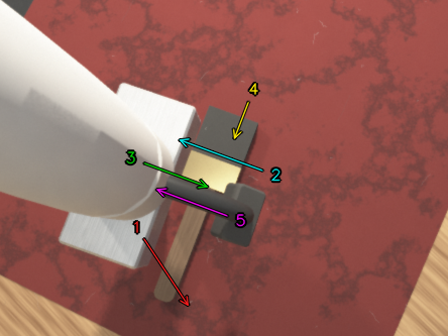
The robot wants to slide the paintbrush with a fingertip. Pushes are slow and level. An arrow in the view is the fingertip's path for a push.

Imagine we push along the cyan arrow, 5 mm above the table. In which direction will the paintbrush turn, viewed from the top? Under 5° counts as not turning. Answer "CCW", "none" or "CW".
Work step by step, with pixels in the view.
The push goes from (262, 170) to (180, 140).
In the view, it goes mostly left.
The center of mass is at (206, 186).
The push's line passes above the center of mass.
Pushing left, above the center of mass, turns it counterclockwise.
Answer: CCW
